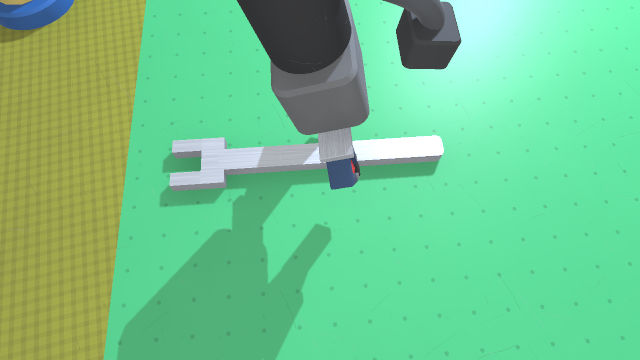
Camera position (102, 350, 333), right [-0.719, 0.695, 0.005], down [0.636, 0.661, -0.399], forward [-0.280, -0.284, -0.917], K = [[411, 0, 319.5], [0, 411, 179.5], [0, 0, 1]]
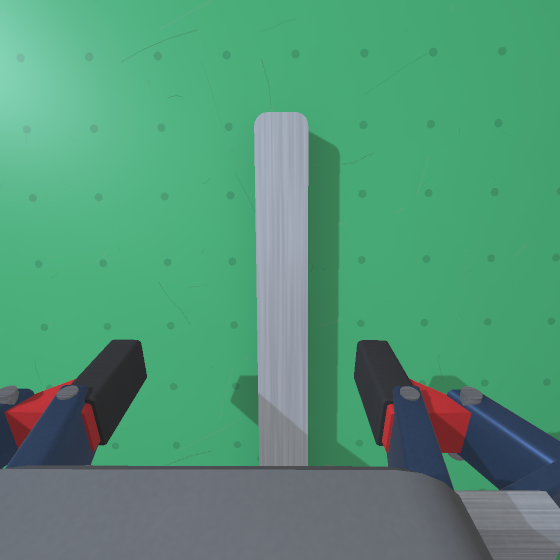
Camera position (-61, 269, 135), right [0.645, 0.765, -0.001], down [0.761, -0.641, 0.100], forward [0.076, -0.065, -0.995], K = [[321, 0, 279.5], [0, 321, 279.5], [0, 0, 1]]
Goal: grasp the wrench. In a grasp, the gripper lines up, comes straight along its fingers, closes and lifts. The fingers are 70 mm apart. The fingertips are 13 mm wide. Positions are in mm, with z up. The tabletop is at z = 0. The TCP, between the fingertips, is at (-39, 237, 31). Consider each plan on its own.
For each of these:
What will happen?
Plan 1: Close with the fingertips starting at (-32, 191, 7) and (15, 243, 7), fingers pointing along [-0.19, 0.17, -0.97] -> It's held firmly, and lifts cleanly.
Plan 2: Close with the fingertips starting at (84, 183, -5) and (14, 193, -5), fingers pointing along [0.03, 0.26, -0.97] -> A finger hits the wrench on the way in.
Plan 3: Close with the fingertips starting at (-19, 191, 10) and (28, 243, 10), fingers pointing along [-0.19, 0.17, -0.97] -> It's held firmly, and lifts cleanly.
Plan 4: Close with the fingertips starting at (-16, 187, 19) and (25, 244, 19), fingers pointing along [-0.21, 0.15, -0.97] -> The fingers miss it, and close on air.
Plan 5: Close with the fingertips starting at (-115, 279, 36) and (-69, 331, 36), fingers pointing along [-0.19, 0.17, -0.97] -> The fingers miss it, and close on air.
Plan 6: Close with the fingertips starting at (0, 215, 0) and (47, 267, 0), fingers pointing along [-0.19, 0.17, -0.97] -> A finger hits the wrench on the way in.
